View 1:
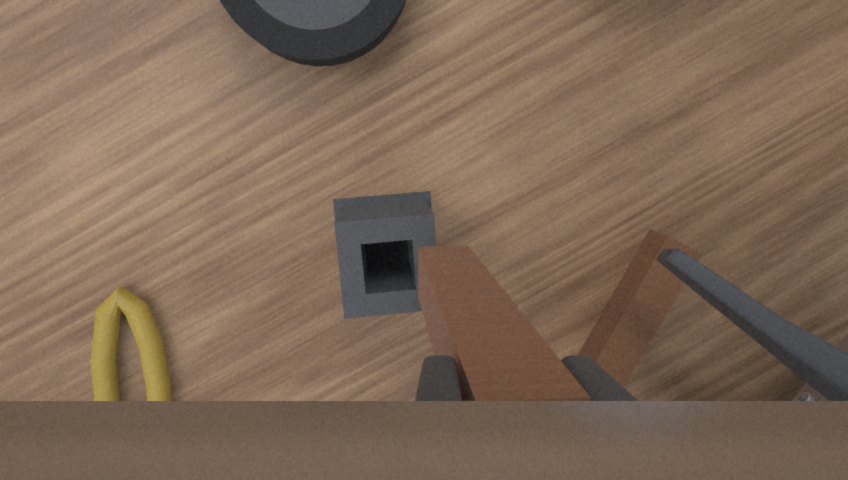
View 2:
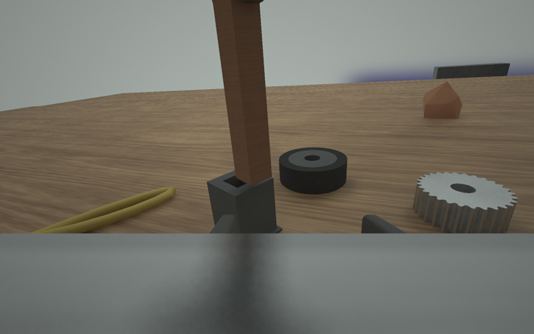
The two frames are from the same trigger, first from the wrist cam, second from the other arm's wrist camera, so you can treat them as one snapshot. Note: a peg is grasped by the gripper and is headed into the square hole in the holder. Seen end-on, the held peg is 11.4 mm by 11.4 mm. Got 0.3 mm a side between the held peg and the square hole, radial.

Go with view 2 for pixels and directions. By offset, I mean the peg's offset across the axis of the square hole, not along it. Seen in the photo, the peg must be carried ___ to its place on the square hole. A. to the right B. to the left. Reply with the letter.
B
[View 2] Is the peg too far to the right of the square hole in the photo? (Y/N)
Y
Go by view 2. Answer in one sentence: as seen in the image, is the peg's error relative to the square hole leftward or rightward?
Its error is rightward.
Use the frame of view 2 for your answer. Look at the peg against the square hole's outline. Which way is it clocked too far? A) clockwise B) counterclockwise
A
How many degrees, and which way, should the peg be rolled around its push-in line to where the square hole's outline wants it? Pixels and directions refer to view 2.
4° counterclockwise.
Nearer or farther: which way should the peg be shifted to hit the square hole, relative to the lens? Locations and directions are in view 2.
Farther
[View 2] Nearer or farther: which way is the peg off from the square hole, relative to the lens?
Nearer
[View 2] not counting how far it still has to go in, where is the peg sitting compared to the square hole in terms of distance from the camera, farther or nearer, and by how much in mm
nearer, 10 mm
